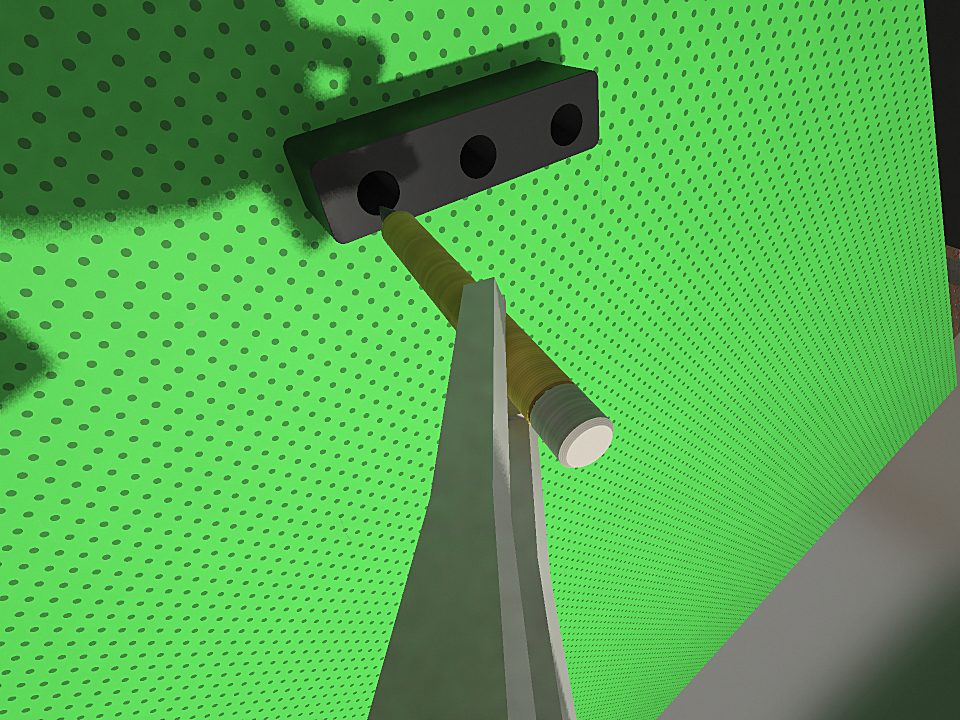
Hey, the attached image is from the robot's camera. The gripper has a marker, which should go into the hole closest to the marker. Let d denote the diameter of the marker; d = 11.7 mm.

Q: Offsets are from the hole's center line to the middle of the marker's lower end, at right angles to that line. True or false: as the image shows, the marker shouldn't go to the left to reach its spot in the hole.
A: True

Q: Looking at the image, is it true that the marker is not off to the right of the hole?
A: Yes

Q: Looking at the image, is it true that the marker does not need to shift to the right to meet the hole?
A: No

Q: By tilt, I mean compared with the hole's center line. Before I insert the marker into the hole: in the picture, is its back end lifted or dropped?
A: Dropped

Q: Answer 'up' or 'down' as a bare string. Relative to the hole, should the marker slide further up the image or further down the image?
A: up

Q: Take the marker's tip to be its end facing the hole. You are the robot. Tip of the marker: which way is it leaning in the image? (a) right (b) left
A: a

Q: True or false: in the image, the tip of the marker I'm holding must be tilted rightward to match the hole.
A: False
